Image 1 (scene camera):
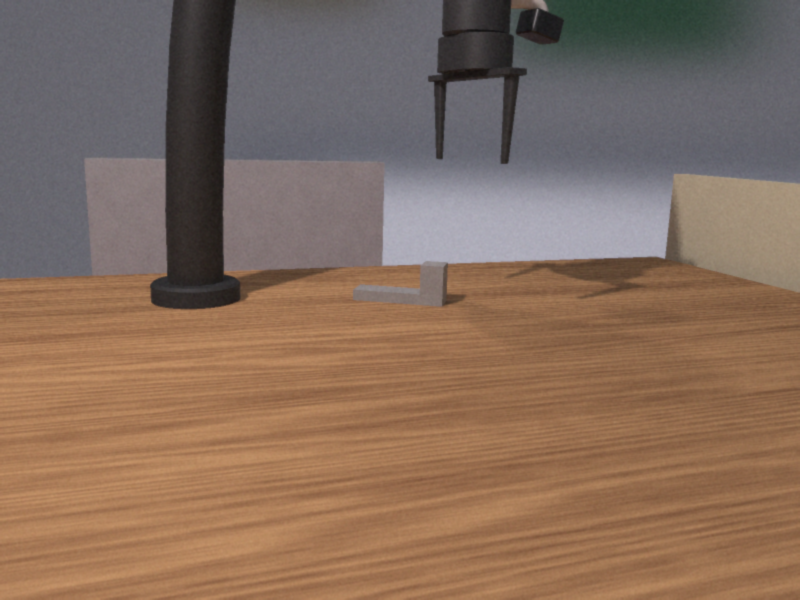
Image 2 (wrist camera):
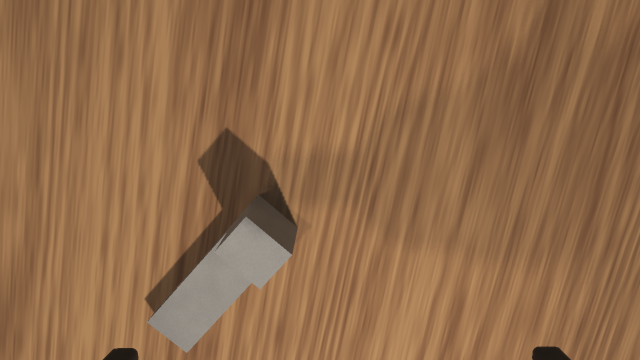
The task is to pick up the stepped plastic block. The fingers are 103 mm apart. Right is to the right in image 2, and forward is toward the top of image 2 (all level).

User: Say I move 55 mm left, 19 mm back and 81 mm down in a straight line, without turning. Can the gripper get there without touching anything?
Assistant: Yes
